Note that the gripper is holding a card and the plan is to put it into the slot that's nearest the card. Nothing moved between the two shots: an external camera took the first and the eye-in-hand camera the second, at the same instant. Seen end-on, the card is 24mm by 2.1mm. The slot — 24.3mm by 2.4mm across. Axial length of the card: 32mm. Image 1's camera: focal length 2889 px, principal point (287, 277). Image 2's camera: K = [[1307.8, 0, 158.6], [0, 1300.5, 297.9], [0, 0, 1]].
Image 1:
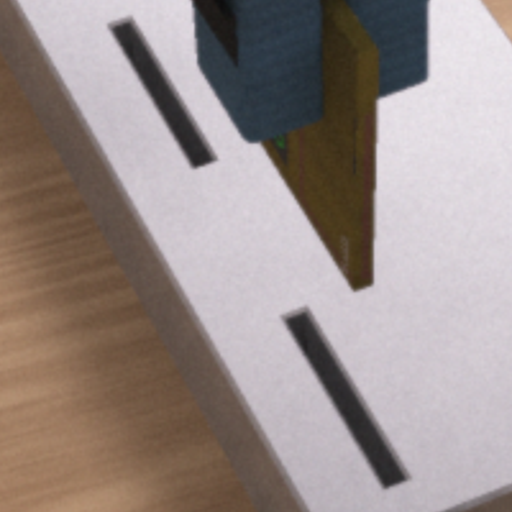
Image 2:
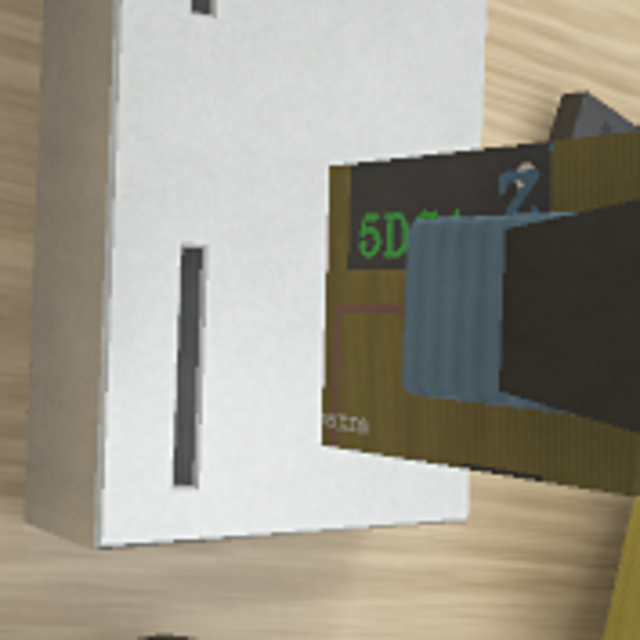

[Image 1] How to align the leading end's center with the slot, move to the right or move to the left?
Right

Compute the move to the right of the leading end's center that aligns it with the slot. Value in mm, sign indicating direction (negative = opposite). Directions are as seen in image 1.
+2.7

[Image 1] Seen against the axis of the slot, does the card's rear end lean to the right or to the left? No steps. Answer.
Right

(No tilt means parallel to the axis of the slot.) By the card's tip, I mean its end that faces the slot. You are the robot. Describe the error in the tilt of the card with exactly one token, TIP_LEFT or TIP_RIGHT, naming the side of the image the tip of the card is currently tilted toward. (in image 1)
TIP_LEFT

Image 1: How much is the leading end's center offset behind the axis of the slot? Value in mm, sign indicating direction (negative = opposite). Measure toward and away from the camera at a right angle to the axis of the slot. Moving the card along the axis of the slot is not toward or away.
+6.3

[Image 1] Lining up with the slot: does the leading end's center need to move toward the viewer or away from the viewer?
Toward

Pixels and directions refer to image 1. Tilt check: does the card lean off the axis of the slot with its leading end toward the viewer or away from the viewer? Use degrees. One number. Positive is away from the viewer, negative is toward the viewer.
-1
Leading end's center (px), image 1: (310, 206)
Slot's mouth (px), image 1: (344, 395)
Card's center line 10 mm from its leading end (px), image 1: (310, 136)
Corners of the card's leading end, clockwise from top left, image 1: (250, 130), (269, 123), (373, 286), (353, 293)
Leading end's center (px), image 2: (333, 306)
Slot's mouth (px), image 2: (189, 367)
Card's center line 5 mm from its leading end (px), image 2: (372, 306)
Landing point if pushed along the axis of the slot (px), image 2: (192, 300)
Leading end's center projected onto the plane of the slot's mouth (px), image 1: (316, 348)
